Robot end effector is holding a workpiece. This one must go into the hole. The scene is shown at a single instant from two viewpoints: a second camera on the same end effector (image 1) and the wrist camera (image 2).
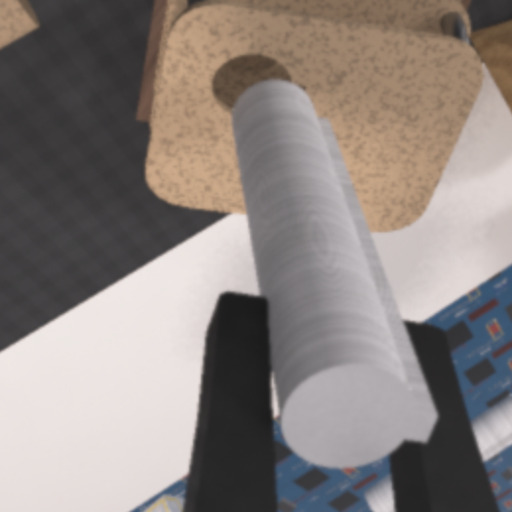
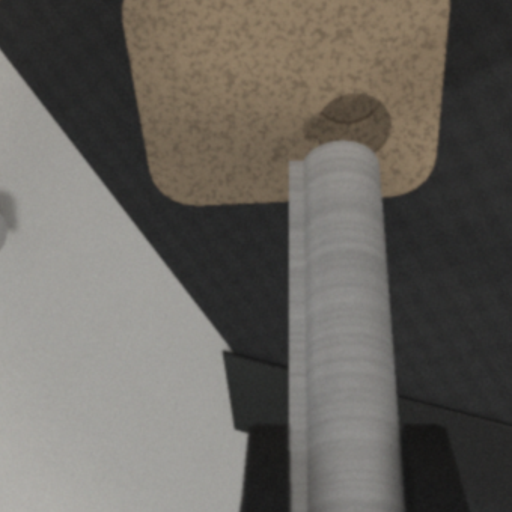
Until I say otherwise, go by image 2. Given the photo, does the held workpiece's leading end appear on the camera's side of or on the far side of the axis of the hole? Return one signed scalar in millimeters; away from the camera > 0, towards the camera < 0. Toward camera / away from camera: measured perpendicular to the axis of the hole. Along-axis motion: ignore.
2
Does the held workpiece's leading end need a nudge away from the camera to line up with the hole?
No
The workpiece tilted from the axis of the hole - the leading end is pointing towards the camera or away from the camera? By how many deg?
15° towards
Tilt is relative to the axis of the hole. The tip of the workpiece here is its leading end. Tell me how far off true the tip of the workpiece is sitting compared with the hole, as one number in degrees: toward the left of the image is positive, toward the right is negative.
-3°
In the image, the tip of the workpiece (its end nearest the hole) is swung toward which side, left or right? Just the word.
right
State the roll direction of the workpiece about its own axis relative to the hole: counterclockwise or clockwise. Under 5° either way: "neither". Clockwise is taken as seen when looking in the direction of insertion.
neither
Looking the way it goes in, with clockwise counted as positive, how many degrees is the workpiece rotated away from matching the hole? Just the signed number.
+3
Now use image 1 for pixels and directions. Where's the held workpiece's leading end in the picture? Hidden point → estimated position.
(273, 118)
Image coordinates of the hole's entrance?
(251, 87)
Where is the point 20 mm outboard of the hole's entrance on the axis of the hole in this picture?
(252, 150)
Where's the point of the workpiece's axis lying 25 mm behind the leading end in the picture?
(287, 177)
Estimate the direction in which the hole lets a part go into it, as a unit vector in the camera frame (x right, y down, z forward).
[0.00, -0.69, 0.72]
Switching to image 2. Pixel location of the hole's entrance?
(353, 127)
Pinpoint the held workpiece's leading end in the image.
(340, 168)
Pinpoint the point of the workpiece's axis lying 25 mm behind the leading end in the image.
(344, 262)
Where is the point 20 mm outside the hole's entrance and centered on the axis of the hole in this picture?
(360, 177)
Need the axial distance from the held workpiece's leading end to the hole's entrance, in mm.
12
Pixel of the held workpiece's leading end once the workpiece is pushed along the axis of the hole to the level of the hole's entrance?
(337, 138)
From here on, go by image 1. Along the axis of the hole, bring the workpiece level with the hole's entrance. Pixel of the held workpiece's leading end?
(271, 80)
